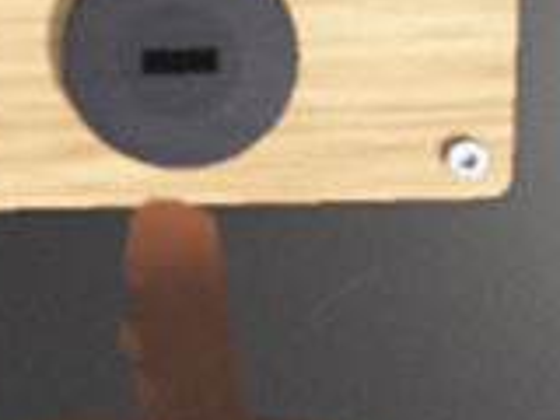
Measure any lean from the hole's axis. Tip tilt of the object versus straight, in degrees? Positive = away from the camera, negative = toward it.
-3.5°
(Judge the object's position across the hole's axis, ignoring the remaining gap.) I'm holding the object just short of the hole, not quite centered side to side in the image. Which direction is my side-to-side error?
Leftward.
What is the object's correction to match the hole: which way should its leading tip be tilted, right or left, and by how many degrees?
Right, 2.8 degrees
